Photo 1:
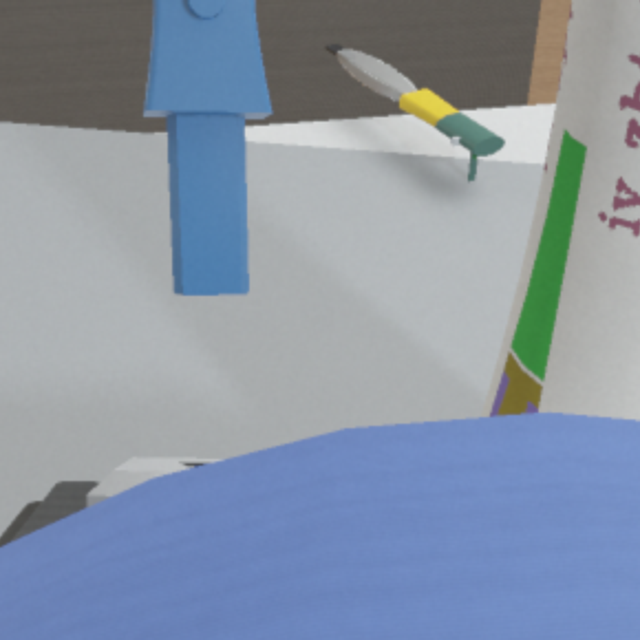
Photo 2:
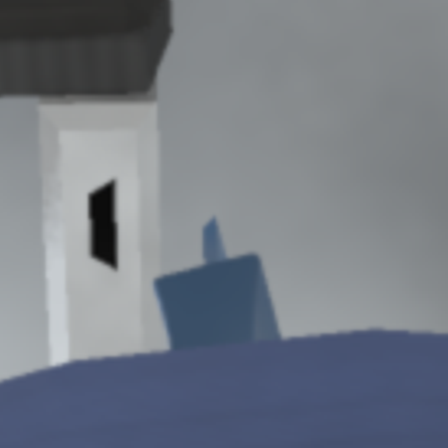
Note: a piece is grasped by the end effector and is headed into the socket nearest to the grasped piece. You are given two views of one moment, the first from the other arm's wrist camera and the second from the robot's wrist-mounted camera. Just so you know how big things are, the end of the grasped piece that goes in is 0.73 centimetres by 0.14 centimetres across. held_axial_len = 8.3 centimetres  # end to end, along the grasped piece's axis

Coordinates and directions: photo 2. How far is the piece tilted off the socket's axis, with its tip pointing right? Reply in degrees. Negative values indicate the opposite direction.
1
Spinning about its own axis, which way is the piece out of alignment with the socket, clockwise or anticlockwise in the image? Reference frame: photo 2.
It's out anticlockwise.
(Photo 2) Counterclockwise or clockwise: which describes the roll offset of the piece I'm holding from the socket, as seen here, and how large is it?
Counterclockwise, 15°.
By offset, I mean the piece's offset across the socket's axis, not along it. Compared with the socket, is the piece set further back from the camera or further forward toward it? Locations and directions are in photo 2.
Further forward
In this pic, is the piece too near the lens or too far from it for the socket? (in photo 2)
Too near
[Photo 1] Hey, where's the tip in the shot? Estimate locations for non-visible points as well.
(212,294)
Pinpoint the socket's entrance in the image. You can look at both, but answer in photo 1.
(225,465)
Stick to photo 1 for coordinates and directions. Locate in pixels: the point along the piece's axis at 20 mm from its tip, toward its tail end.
(205,73)
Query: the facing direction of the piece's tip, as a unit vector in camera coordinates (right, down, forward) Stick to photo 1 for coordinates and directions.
[-0.01, 0.96, 0.27]
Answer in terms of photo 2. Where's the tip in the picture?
(218,253)
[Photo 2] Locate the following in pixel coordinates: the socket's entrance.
(103,225)
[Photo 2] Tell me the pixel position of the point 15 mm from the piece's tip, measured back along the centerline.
(221,321)
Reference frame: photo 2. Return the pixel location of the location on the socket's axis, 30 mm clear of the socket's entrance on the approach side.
(98,356)
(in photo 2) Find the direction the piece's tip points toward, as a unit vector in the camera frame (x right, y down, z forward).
[0.01, -0.52, 0.85]
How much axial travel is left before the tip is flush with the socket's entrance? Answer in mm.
15 mm
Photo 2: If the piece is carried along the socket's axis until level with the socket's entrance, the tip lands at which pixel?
(212,195)
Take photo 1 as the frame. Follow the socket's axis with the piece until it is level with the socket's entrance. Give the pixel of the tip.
(215,447)
